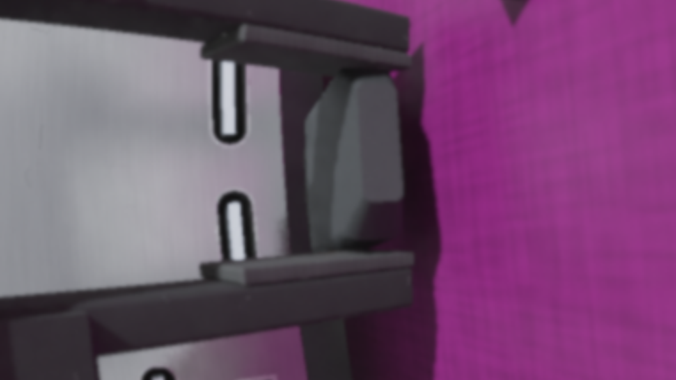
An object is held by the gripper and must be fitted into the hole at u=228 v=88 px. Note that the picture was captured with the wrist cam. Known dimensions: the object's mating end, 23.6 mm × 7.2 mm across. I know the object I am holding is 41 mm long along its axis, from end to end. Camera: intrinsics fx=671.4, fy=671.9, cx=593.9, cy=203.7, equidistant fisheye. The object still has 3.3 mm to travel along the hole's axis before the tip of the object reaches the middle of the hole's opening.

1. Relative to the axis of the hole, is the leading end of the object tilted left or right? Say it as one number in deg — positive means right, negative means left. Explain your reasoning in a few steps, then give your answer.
Leading end at (322, 193)
30 mm back along its center line: (359, 158)
If it were straight, that would be at (364, 176)
The difference has a component of 5.2 px left
At about 5.56 px/mm, that's 5.2 / 5.56 = 0.9 mm
Its rear end leans asin(0.9 / 30) = 2° that way, so its leading end points right
Answer: 2
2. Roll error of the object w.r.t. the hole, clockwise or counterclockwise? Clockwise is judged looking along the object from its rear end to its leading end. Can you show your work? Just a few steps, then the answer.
Across its leading end, its midline runs from (319, 139) to (326, 249)
Matched to the hole, that would run from (317, 139) to (328, 248)
So it's rolled about 3° clockwise
Answer: Clockwise
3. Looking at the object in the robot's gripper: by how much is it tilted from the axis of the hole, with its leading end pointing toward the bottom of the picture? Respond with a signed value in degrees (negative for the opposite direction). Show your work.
Leading end at (322, 193)
30 mm back along its center line: (359, 158)
If it were straight, that would be at (364, 176)
The difference has a component of 17.2 px toward the top of the picture
At about 5.86 px/mm, that's 17.2 / 5.86 = 2.9 mm
Its rear end leans asin(2.9 / 30) = 6° that way, so its leading end points toward the bottom of the picture
Answer: 6
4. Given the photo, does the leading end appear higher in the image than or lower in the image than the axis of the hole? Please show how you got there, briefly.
Leading end at (322, 193), hole at (228, 88)
Gap along the axis ≈ 3.3 mm
Pushed straight in, it lands at (318, 194)
Its miss has a component of 98.2 px toward the bottom of the picture
Scale that way ≈ 4.68 px/mm
Offset = 98.2 / 4.68 = 21.0 mm
Answer: Lower
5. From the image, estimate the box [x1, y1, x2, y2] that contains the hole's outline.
[210, 33, 247, 145]
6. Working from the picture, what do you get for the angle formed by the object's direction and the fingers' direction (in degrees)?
68°
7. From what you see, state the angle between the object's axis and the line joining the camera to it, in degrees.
17°
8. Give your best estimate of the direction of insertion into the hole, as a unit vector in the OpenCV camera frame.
[-0.60, 0.08, 0.79]
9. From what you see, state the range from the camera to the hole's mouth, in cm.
14.8 cm
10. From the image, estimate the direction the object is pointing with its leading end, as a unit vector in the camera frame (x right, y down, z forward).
[-0.57, 0.18, 0.80]
